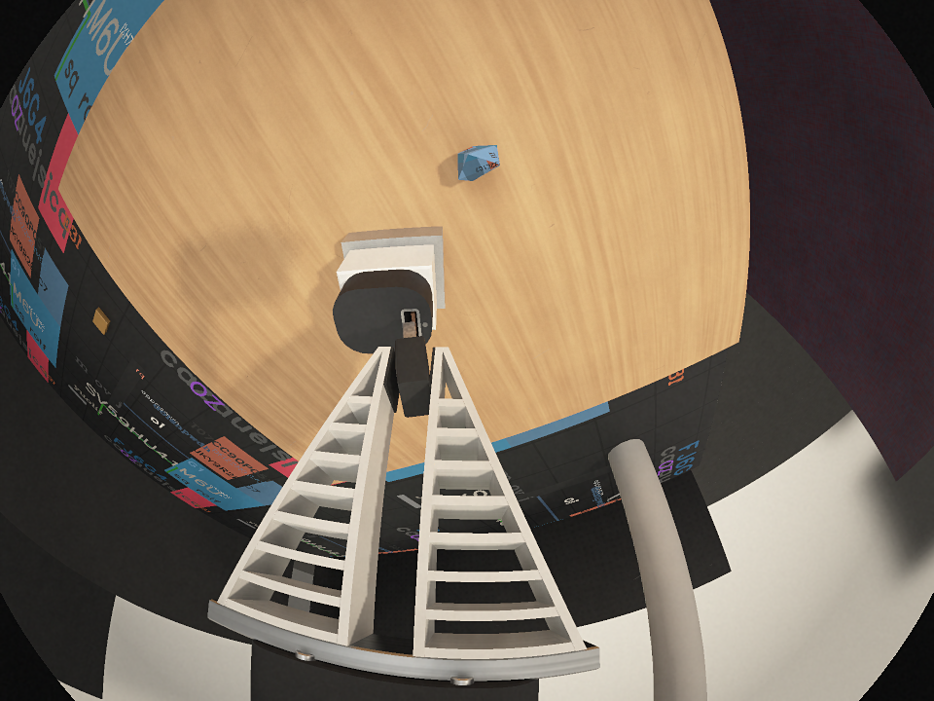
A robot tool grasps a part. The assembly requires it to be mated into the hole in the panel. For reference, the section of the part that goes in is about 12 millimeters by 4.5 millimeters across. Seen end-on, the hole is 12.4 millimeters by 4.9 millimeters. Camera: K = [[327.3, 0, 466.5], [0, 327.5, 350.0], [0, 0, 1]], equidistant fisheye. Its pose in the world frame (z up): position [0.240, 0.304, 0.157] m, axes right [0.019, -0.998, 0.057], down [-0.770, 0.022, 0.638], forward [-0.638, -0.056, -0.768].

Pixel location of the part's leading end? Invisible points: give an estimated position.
(410, 335)
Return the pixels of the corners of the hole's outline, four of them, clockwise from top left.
(403, 311), (416, 311), (419, 337), (407, 337)
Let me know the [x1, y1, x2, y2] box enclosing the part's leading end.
[402, 321, 417, 348]
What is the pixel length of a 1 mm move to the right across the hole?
2.6
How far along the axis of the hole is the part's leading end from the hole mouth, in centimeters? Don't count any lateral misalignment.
0.68 cm
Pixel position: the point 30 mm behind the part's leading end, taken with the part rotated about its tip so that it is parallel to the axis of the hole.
(402, 395)
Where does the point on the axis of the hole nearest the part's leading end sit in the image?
(410, 335)
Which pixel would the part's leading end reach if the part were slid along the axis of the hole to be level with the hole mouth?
(411, 324)
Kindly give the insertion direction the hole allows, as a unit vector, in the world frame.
[0.00, 0.00, -1.00]
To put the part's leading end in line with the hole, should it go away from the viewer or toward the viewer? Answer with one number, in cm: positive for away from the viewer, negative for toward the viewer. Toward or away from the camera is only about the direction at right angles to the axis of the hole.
0.01
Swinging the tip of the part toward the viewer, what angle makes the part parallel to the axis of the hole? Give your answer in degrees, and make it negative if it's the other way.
2.1
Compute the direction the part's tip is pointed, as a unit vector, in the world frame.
[-0.01, 0.13, -0.99]
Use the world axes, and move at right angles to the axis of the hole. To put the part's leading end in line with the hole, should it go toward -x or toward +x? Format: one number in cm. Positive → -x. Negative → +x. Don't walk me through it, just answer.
0.01
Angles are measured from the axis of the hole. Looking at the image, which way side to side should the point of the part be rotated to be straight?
Right
